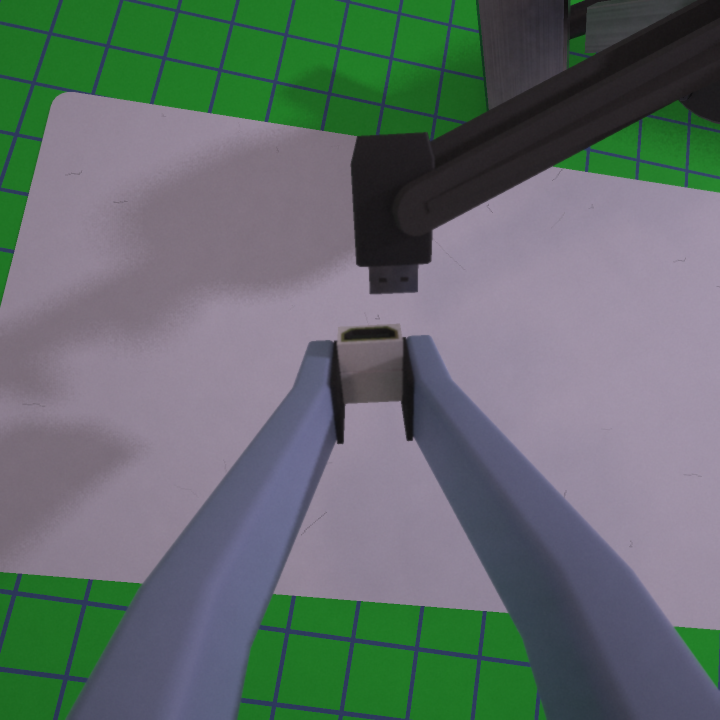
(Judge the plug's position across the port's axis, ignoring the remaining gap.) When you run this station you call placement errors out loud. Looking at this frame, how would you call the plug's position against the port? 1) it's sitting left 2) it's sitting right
2

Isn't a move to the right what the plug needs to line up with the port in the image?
No

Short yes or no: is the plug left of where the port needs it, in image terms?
No

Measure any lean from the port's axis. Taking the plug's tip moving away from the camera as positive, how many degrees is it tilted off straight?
-10°

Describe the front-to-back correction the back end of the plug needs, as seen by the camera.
Leaning toward the camera

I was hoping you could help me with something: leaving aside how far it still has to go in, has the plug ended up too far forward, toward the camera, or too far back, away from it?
back
